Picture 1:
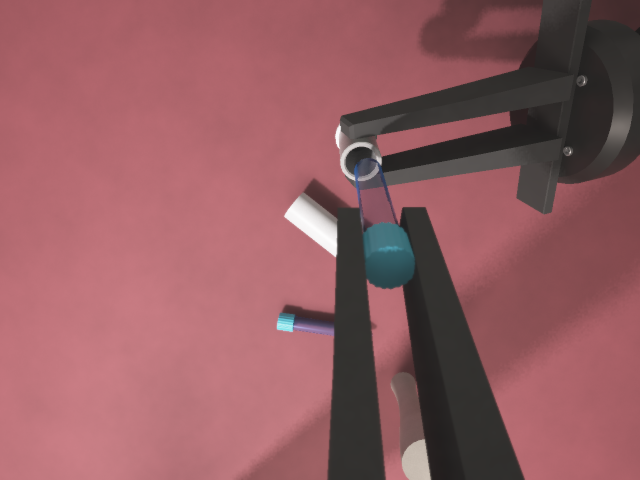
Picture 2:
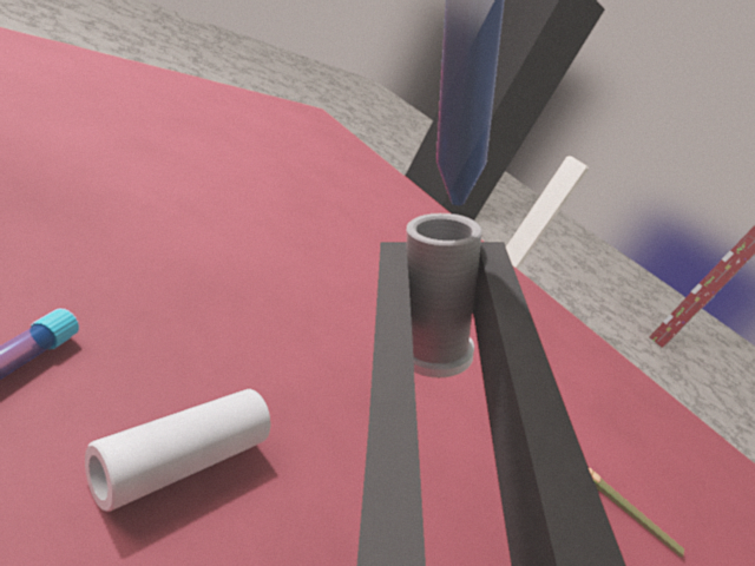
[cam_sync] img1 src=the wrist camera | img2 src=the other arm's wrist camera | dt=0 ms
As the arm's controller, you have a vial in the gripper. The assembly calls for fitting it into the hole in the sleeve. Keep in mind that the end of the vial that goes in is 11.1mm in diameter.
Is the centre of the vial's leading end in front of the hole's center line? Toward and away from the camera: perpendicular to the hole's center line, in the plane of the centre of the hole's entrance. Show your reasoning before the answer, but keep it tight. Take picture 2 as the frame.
Picture 2: tip at (457, 203), hole at (444, 227)
Picture 1: tip at (365, 162), hole at (361, 162)
Let g be the gap along the axis, d the offset away from picture 2's camera, and s the offset to the right in picture 2
s ≈ 2.7 mm
In picture 2 it looks 5.8 mm out along the axis: 0.91 g + 0.4 d - 0.01 s = 5.8
In picture 1 it looks 2.0 mm across the axis (right is positive): -0.97 d + 0.26 s = 2.0
Solving: g = 7.0 mm, d = -1.3 mm
Answer: yes
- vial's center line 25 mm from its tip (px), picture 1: (371, 186)
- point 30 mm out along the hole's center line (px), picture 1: (366, 190)
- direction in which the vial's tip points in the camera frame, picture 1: [0.01, -0.51, 0.86]
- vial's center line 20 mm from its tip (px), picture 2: (464, 115)
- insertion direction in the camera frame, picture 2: [0.00, 0.87, 0.50]
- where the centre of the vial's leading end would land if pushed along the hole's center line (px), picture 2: (455, 230)
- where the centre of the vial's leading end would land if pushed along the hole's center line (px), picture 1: (364, 156)
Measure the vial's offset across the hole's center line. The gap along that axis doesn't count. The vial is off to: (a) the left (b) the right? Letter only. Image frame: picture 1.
b
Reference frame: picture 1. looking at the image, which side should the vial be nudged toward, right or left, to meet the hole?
left
